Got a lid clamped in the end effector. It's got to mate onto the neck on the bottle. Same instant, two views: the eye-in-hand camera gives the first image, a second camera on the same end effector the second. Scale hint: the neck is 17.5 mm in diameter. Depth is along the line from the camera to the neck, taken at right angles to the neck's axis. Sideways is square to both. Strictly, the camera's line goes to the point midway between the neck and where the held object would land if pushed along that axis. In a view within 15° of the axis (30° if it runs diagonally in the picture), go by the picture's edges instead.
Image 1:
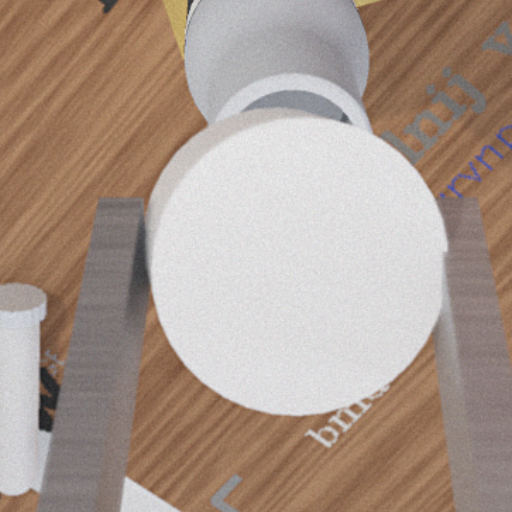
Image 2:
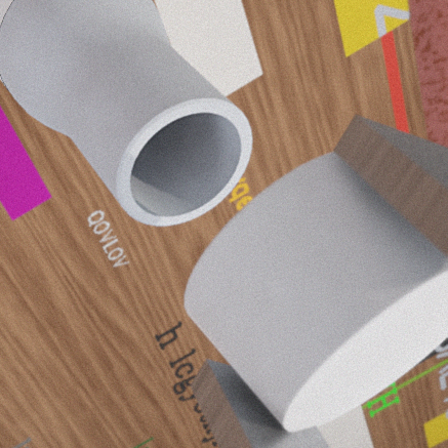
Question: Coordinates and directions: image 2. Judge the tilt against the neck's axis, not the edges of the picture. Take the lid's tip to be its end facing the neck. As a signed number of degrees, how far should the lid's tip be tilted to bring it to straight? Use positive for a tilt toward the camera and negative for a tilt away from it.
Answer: -17°

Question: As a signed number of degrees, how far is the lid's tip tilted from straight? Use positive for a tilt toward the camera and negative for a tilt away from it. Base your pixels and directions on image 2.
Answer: +17°

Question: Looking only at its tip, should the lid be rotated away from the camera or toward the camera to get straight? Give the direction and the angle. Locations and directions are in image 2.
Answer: Away from the camera, 17°

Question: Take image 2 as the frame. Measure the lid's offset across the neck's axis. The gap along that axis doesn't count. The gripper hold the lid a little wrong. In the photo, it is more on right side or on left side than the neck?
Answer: Right side

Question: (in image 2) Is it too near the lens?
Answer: Yes

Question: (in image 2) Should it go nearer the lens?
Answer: No

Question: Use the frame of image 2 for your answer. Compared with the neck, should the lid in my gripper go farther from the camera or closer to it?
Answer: It should go farther from the camera.

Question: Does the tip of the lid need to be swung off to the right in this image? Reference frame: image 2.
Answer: Yes.

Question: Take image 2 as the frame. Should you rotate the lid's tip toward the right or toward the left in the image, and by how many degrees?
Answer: Toward the right, 2°

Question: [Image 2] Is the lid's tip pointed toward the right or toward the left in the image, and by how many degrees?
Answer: Toward the left, 2°
